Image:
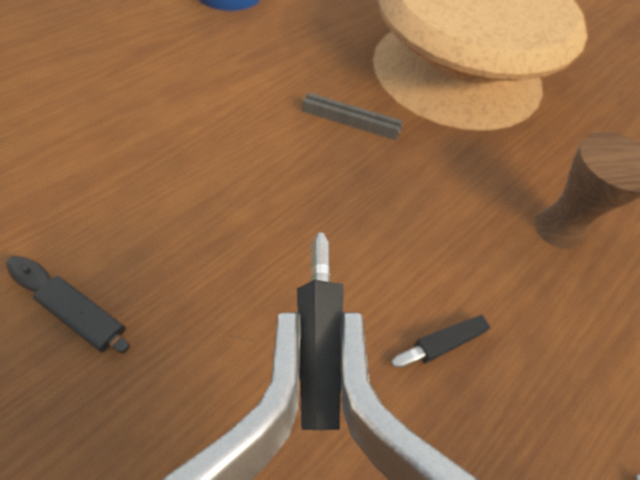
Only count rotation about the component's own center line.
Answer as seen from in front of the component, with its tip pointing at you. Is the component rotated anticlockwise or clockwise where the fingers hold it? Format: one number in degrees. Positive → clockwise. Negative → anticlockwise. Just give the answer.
-31

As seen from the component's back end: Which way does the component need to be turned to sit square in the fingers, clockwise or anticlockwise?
anticlockwise

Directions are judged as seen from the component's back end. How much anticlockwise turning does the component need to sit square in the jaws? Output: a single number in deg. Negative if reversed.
31

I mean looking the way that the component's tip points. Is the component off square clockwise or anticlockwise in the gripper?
clockwise
